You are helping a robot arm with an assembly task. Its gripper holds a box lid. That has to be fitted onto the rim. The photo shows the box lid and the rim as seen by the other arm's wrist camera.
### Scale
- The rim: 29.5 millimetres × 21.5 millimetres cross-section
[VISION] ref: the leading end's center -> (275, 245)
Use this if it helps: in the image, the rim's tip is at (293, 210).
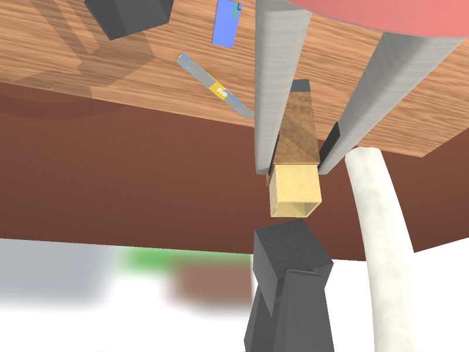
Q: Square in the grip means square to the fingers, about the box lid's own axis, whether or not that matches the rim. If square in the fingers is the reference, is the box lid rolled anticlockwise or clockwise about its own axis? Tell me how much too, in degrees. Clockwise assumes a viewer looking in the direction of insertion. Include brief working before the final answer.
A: Across its leading end, its midline runs from (253, 250) to (297, 239)
Square in the fingers, that would run from (253, 253) to (297, 236)
So it's rolled about 10° clockwise
Answer: 10° clockwise
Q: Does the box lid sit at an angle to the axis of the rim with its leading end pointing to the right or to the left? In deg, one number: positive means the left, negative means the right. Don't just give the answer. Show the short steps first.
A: Leading end at (275, 245)
10 mm back along its center line: (283, 260)
If it were straight, that would be at (276, 264)
The difference has a component of 7.4 px to the right
At about 1.98 px/mm, that's 7.4 / 1.98 = 3.7 mm
Its tail end leans asin(3.7 / 10) = 22° that way, so its leading end points to the left
Answer: 22
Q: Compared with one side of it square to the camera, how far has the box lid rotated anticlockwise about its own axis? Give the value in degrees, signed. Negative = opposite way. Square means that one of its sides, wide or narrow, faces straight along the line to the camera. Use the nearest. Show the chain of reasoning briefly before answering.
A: Across its leading end, its midline runs from (253, 250) to (297, 239)
Square to the camera, that would run from (254, 255) to (297, 234)
So it's rolled about 22° clockwise
Answer: -22
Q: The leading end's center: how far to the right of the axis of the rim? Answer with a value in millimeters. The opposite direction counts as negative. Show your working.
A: Leading end at (275, 245), rim at (293, 210)
Gap along the axis ≈ 17.7 mm
Pushed straight on, it lands at (274, 213)
Its miss has a component of 19.8 px to the left
Scale that way ≈ 1.84 px/mm
Offset = 19.8 / 1.84 = 10.8 mm
Answer: -10.8
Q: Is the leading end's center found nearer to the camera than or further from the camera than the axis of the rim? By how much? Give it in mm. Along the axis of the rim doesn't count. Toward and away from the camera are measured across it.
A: 4.0 mm further
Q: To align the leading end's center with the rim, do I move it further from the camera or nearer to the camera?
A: nearer
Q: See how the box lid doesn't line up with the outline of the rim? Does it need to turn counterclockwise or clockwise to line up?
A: counterclockwise
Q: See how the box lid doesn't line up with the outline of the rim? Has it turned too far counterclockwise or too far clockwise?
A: clockwise
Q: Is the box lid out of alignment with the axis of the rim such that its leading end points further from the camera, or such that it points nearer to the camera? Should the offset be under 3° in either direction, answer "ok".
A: further
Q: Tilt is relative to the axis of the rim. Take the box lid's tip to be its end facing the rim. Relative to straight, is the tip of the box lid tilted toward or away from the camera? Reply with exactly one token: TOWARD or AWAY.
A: AWAY
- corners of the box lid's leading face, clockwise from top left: (254, 228), (301, 217), (293, 258), (252, 269)
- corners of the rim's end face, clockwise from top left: (277, 201), (321, 201), (307, 217), (270, 217)
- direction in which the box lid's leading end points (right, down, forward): [-0.27, -0.57, 0.78]
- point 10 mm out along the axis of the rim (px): (295, 228)
